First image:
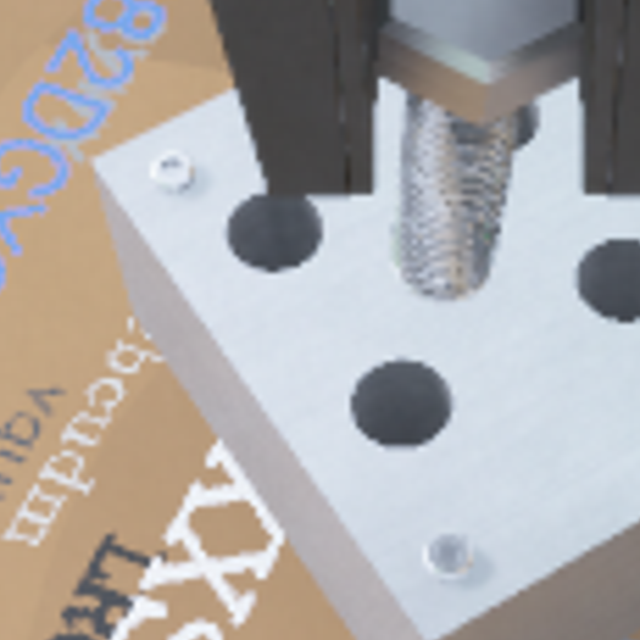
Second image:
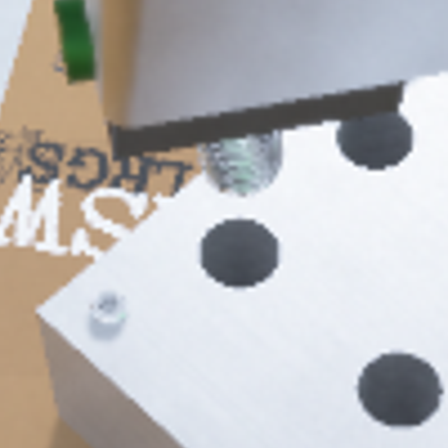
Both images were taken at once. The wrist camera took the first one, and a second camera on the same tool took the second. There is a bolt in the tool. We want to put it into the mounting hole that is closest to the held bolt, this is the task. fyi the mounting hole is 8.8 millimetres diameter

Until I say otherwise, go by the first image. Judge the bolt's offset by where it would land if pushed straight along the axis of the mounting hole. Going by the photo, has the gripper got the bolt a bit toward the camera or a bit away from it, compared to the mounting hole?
A bit toward the camera, 1.0 mm.
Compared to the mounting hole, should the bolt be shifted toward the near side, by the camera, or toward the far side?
Toward the far side, 1.0 mm.
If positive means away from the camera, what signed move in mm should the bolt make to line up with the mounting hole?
+1.0 mm
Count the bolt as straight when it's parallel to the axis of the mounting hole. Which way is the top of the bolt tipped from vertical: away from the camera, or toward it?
toward
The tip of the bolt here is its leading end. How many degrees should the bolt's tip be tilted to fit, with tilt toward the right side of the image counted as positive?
4.7°
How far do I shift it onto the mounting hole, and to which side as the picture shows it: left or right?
3.8 mm to the left
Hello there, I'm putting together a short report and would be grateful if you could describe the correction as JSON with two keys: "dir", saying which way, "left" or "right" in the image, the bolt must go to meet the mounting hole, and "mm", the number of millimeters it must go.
{"dir": "left", "mm": 3.8}
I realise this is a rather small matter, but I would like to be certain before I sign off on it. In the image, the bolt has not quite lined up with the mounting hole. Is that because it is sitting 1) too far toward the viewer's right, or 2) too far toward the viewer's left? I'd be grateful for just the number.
1
